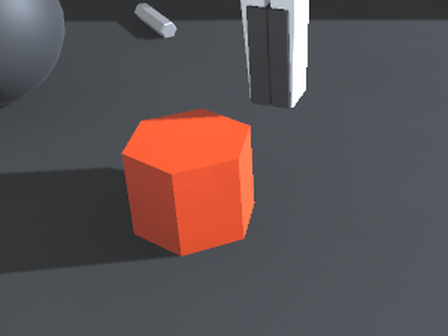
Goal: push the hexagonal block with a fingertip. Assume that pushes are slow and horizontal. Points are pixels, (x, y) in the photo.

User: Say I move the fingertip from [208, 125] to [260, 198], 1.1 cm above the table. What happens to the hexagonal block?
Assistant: It slides, and turns clockwise by about 55° (seen from above).
